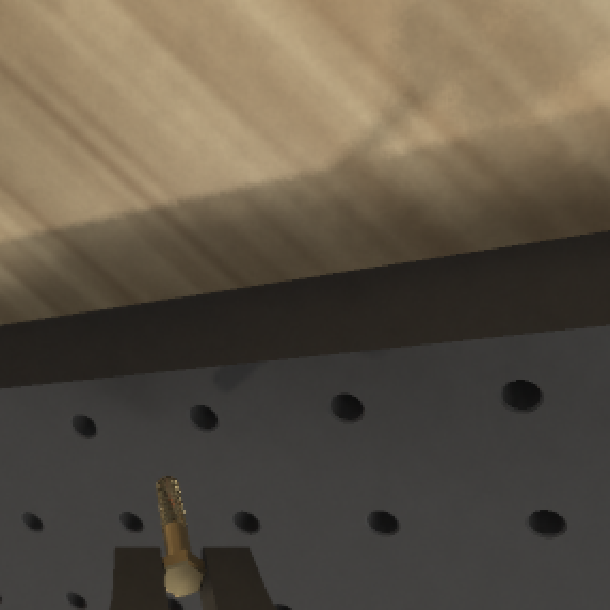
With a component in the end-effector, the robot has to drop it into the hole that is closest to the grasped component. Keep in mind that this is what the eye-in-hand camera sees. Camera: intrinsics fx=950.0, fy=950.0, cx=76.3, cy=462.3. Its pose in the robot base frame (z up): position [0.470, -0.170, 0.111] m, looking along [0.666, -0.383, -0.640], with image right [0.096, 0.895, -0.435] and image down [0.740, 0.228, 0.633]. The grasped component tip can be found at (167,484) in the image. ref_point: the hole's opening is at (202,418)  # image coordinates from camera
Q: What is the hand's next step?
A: Swing the component's tail end 20.5 degrees left and 21.0 degrees to the far side, pivoting on its tip. Shift the component 3.0 mm to the near side. Then guide it straight in.

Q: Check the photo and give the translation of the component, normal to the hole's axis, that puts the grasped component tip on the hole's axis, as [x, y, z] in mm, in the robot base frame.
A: [-2.9, 0.8, 0.0]

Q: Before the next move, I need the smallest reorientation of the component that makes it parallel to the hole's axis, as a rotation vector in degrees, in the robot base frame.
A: [27, 10, 0]

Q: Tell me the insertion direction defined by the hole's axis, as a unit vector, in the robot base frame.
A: [0.00, 0.00, -1.00]

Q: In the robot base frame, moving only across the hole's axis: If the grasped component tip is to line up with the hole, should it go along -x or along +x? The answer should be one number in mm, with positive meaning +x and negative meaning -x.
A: -2.9

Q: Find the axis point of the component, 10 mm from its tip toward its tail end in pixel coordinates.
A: (175,531)

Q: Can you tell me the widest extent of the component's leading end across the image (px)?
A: 24

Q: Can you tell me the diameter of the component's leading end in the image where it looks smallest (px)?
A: 19

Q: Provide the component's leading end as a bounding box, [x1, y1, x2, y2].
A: [155, 475, 179, 494]

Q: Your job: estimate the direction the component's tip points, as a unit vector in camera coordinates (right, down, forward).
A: [-0.01, -0.53, 0.85]

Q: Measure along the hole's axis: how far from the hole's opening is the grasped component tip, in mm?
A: 10.6 mm

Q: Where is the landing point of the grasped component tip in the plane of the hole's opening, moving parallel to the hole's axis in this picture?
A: (196,433)
